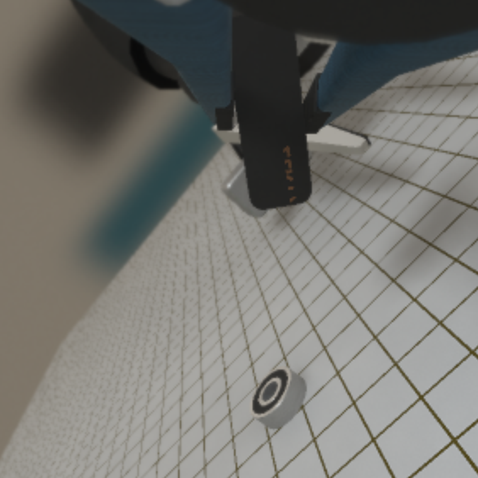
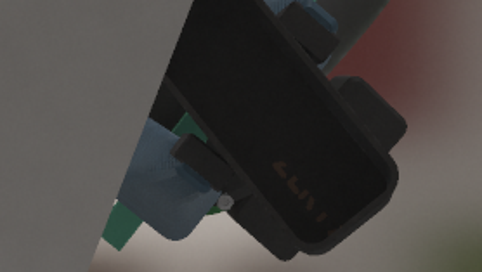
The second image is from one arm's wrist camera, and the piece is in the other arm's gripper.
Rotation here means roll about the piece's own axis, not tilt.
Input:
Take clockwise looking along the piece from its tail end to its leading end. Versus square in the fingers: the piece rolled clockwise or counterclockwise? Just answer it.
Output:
Counterclockwise

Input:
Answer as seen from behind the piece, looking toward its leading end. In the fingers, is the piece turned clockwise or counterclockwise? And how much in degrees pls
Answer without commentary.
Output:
Counterclockwise, 12 degrees

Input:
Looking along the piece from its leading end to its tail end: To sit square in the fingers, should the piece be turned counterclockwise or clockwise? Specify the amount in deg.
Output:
Counterclockwise, 12 degrees

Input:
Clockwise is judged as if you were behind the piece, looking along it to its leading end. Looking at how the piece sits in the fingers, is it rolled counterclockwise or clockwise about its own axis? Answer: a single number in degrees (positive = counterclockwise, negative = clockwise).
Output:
12
